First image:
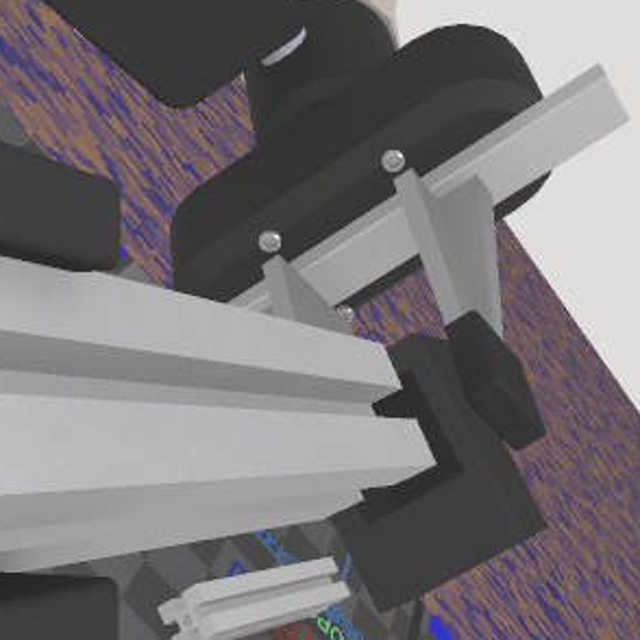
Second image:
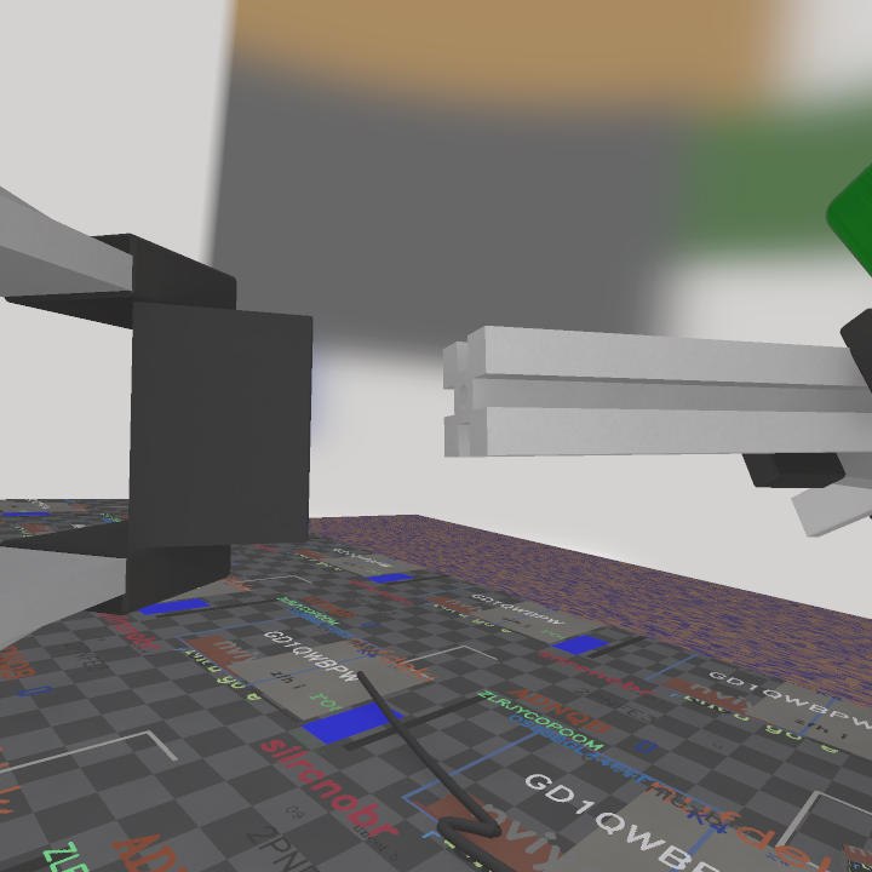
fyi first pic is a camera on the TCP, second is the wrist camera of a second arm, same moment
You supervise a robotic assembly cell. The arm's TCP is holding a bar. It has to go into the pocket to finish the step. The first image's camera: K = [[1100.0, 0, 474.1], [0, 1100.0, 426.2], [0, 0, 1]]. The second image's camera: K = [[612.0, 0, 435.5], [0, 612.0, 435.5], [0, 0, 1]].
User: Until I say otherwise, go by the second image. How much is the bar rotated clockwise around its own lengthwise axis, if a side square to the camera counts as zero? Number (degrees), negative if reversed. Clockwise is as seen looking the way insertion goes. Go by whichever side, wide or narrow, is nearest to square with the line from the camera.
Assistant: 7
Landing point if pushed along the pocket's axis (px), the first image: (411, 432)
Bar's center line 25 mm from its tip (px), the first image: (282, 430)
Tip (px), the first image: (352, 432)
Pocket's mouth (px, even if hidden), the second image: (299, 423)
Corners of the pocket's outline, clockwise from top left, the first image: (315, 425), (410, 368), (464, 471), (367, 526)
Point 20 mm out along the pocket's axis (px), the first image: (344, 449)
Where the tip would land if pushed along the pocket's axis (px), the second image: (300, 390)

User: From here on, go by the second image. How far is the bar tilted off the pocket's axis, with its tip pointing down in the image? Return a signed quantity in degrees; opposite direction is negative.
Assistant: 1

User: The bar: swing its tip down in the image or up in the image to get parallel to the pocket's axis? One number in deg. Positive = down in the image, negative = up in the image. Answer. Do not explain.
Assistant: -1
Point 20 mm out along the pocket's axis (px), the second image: (421, 426)
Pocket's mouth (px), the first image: (388, 448)

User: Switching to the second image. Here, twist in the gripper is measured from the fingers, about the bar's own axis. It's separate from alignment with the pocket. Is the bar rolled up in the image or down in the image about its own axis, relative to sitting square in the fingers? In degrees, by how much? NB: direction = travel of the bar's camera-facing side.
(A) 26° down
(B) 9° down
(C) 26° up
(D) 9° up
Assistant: A
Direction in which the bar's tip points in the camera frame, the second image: [-0.95, 0.00, -0.31]

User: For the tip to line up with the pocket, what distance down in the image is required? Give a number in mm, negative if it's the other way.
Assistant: 5.2

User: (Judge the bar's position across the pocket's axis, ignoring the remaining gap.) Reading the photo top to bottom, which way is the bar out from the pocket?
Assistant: Toward the top
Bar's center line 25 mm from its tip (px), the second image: (591, 399)

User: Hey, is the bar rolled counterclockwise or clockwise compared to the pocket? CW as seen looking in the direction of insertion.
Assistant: Clockwise

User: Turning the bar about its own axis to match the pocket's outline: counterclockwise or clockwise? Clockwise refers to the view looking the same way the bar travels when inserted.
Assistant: Counterclockwise
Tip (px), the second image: (463, 397)
